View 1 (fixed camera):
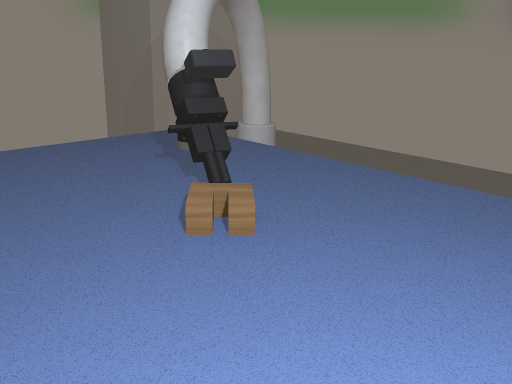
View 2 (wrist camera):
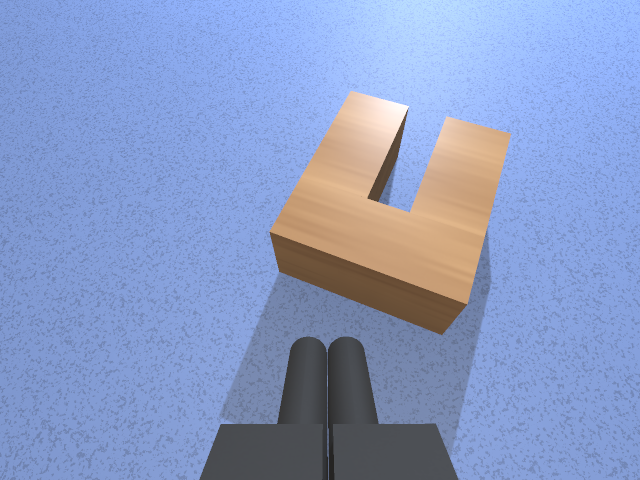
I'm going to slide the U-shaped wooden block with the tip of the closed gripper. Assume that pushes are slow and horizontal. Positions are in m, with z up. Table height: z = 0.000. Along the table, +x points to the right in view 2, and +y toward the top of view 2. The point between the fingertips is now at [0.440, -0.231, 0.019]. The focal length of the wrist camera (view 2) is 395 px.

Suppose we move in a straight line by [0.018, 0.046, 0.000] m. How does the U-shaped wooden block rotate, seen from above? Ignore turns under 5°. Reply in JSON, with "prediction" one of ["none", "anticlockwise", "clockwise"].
{"prediction": "none"}

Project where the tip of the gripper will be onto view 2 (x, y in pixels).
[372, 248]

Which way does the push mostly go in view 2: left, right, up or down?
up

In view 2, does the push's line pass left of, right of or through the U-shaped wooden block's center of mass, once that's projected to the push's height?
Through it

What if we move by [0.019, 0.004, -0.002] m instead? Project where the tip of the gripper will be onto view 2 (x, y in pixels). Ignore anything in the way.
[381, 358]

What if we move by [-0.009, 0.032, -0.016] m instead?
[305, 297]
